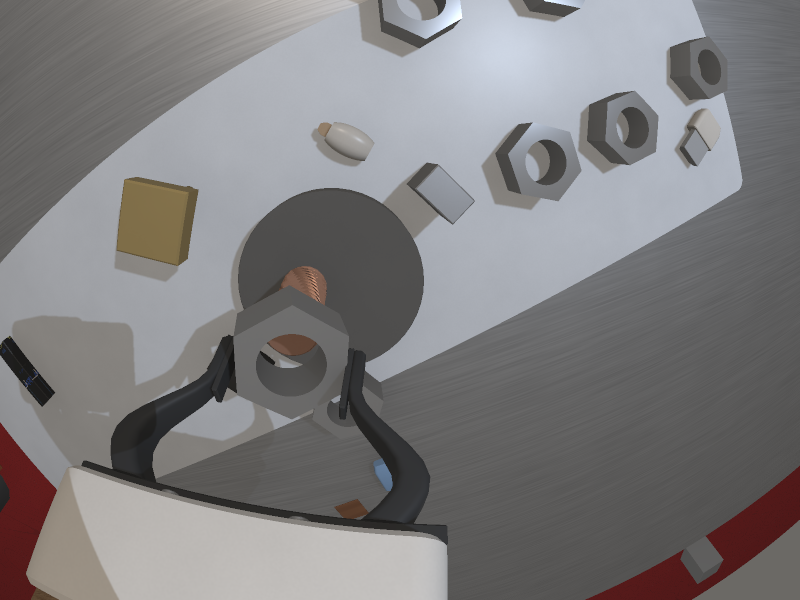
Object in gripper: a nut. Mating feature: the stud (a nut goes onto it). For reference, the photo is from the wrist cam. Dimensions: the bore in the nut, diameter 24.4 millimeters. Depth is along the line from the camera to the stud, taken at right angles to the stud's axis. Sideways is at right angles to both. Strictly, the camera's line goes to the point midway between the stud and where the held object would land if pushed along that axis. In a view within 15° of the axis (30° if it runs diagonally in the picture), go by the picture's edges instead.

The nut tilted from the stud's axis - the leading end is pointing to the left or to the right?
left
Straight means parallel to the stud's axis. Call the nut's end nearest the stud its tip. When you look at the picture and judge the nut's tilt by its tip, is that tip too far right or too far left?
The tip is too far left.
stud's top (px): (291, 331)
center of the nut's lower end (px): (288, 340)
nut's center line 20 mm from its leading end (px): (291, 366)
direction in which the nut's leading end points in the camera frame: [-0.29, -0.35, 0.89]
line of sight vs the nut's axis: 26°
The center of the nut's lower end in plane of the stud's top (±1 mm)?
no
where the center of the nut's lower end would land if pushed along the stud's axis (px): (291, 331)
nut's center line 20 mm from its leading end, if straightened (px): (280, 366)
